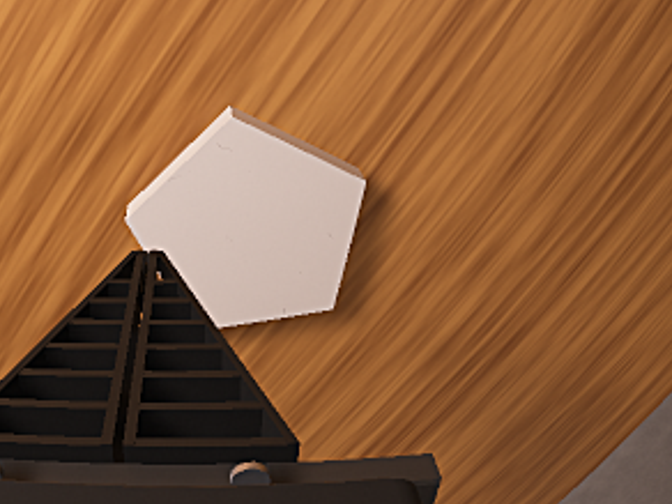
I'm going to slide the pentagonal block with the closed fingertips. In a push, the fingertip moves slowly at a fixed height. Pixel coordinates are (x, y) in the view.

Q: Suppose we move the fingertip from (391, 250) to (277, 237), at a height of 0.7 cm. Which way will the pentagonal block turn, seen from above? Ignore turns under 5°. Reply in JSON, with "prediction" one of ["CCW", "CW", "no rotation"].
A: {"prediction": "no rotation"}
